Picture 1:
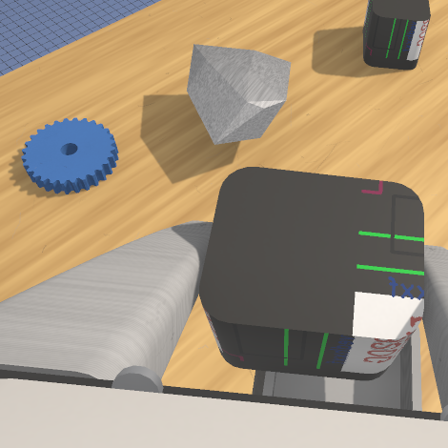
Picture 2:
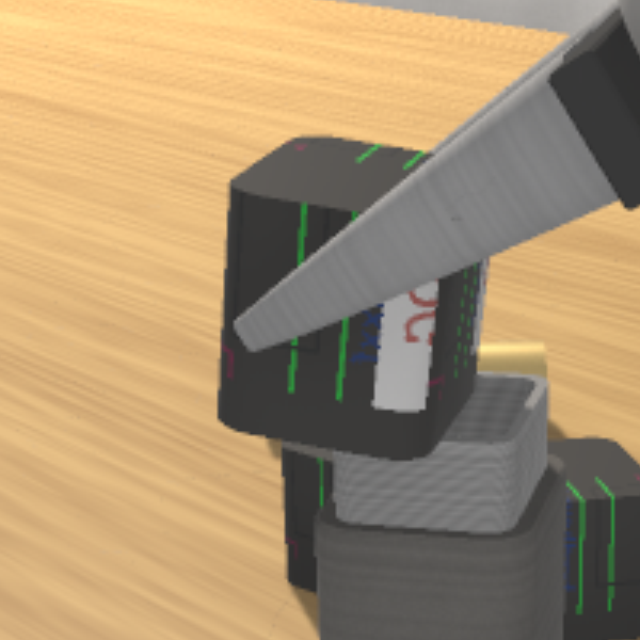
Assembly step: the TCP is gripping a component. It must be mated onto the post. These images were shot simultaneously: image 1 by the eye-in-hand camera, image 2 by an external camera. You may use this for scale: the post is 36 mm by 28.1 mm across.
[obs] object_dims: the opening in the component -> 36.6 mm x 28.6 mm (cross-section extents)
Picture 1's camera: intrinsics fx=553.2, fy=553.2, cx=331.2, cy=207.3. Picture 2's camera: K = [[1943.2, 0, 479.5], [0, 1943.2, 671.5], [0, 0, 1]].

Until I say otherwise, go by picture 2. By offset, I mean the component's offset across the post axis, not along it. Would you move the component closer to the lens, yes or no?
No
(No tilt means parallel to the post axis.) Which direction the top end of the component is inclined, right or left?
It is inclined to the right.
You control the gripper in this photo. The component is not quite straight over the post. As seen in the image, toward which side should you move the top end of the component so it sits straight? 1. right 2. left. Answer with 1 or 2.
2
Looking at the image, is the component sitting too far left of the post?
Yes
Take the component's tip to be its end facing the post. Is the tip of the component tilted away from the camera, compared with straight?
Yes
